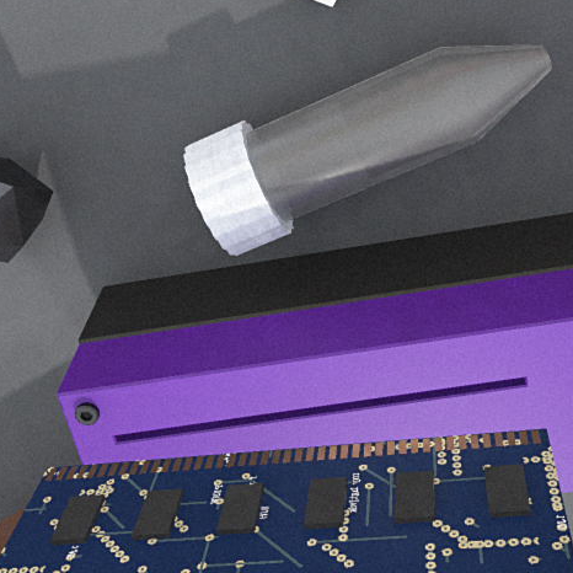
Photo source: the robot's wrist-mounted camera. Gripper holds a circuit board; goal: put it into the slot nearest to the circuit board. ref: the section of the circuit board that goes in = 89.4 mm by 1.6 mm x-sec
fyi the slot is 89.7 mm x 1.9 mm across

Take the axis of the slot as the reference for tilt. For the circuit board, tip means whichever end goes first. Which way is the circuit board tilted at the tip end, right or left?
Right
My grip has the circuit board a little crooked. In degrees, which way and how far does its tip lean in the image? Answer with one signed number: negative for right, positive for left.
-5°
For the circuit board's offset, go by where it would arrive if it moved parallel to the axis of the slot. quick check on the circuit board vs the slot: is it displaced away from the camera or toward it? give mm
toward the camera, 13.9 mm
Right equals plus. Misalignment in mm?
-5.8 mm
